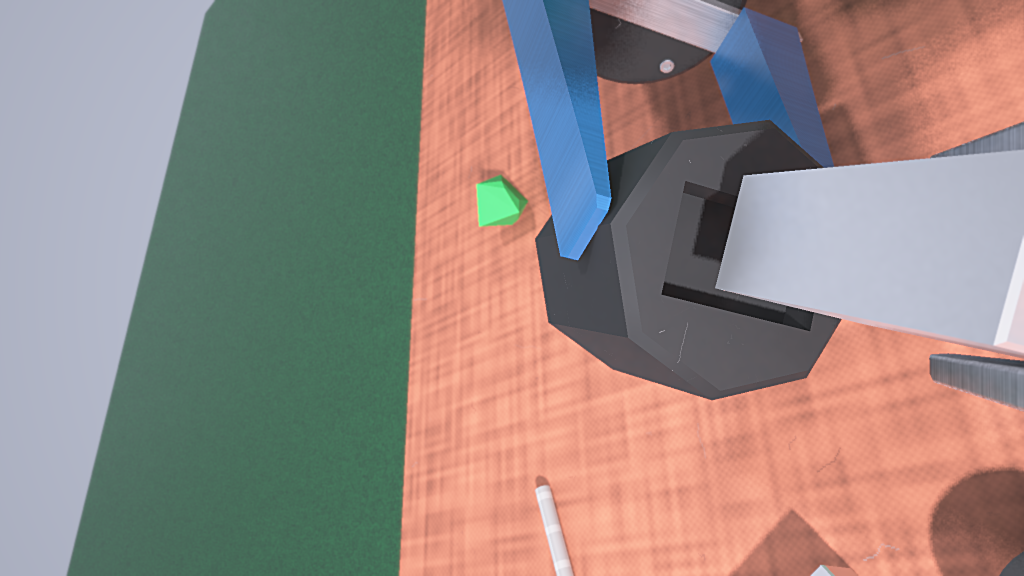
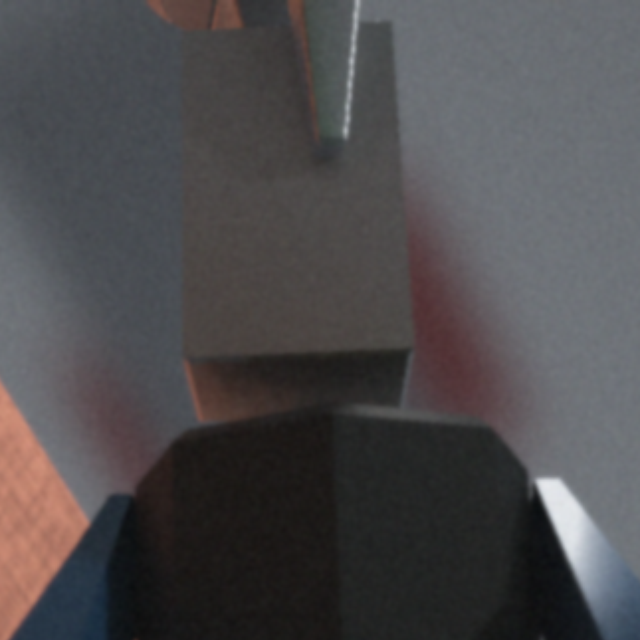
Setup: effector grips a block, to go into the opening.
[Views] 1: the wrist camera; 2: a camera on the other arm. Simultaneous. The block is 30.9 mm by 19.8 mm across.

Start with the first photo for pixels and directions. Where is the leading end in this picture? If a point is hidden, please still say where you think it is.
(802, 252)
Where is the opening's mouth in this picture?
(749, 258)
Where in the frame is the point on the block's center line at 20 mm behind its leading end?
(887, 259)
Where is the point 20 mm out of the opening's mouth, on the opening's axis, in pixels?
(821, 254)
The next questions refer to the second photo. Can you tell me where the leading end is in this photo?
(299, 390)
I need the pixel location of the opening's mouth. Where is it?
(326, 464)
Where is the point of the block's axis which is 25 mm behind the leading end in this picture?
(294, 236)
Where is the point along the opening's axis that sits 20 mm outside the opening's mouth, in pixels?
(321, 331)
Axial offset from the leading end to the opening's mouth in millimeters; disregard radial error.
10.7 mm
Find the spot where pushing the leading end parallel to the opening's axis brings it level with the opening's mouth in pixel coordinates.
(302, 462)
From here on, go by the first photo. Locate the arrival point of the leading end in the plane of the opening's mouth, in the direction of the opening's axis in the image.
(766, 254)
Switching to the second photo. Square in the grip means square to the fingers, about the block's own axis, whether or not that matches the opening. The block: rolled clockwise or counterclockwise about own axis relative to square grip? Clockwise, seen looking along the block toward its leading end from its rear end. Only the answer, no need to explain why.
clockwise
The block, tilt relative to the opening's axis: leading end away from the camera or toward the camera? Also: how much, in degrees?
6 degrees toward
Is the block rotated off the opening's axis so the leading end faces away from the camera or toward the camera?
toward
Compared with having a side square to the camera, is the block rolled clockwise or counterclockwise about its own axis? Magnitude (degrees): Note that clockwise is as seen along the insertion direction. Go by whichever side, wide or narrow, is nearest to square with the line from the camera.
0 degrees
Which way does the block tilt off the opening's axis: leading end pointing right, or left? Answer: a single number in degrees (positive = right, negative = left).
0
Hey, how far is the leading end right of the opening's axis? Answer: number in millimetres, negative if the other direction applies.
-3.4
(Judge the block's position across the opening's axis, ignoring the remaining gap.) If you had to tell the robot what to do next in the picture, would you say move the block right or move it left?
I'd say move it right.
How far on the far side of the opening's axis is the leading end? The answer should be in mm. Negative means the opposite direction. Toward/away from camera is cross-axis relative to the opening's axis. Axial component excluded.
-1.6
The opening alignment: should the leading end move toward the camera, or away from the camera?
away
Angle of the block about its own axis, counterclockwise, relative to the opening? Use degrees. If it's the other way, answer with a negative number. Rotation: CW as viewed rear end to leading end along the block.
1
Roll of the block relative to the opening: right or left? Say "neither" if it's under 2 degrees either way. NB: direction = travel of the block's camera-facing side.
neither
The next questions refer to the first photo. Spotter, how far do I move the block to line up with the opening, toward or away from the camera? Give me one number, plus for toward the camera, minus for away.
+3.7 mm
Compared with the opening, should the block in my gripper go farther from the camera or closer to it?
It should go closer to the camera.
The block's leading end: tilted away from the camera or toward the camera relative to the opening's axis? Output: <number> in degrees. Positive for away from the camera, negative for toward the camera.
2
